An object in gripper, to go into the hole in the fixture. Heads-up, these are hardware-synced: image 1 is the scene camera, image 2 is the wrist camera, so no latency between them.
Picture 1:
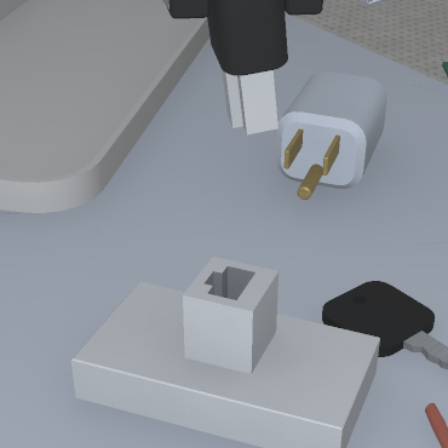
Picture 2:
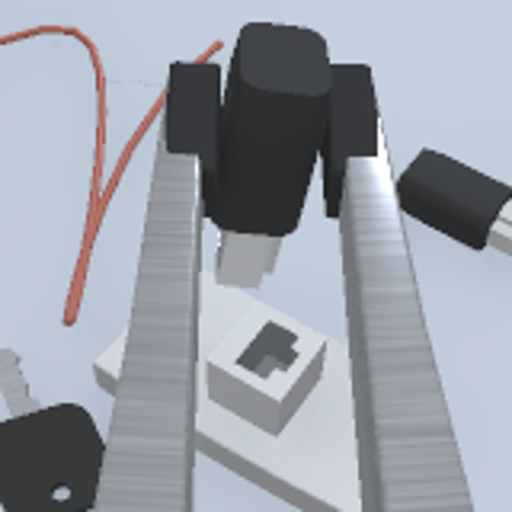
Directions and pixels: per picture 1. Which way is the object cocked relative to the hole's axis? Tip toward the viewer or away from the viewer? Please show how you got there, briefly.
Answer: Tip at (256, 118)
20 mm back along its center line: (246, 29)
If it were straight, that would be at (258, 23)
The difference has a component of 5.1 px toward the viewer
At about 1.68 px/mm, that's 5.1 / 1.68 = 3.0 mm
Its top leans asin(3.0 / 20) = 9° that way, so its tip points away from the viewer
So: away

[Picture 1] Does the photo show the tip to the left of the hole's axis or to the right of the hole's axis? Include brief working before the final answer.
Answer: Tip at (256, 118), hole at (232, 282)
Gap along the axis ≈ 38.1 mm
Pushed straight in, it lands at (252, 269)
Its miss has a component of 20.5 px to the right
Scale that way ≈ 4.35 px/mm
Offset = 20.5 / 4.35 = 4.7 mm
So: right

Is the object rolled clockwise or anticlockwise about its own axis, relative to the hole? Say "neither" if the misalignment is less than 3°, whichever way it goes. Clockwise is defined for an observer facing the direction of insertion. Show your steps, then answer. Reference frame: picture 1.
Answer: Across its tip, its midline runs from (235, 122) to (276, 114)
Matched to the hole, that would run from (236, 115) to (275, 120)
So it's rolled about 34° anticlockwise
So: anticlockwise

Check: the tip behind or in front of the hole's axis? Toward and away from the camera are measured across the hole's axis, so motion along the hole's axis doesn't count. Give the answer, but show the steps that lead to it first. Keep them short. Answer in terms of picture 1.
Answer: Picture 1: tip at (256, 118), hole at (232, 282)
Picture 2: tip at (237, 260), hole at (267, 349)
Let g be the gap along the axis, d the offset away from picture 1's camera, and s the offset to the right in picture 1
s ≈ 4.7 mm
In picture 1 it looks 34.5 mm out along the axis: 0.82 g + 0.57 d - 0.01 s = 34.5
In picture 2 it looks 14.2 mm out along the axis: 0.48 g - 0.86 d + 0.14 s = 14.2
Solving: g = 38.2 mm, d = 5.6 mm
So: behind
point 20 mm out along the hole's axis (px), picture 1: (232, 206)
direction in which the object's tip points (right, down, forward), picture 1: [0.04, 0.72, 0.69]
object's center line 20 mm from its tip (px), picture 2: (258, 172)
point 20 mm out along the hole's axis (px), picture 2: (270, 296)
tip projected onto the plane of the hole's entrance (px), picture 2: (236, 368)
